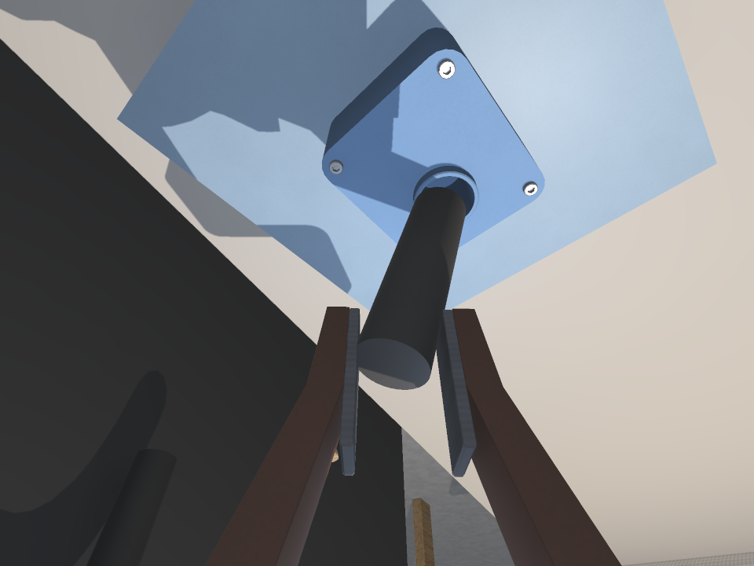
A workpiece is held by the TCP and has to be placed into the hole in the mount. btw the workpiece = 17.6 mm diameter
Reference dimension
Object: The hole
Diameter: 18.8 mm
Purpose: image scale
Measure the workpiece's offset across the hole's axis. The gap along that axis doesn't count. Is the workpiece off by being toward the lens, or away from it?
Away from the lens, 1.1 mm.
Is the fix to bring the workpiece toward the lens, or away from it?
Toward the lens, 1.1 mm.
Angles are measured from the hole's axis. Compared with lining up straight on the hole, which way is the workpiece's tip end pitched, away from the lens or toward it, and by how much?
Away from the lens, 5.2°
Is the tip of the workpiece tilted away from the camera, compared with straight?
Yes
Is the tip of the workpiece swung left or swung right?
It's swung right.
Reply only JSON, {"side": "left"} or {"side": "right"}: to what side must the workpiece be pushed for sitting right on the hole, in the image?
{"side": "right"}
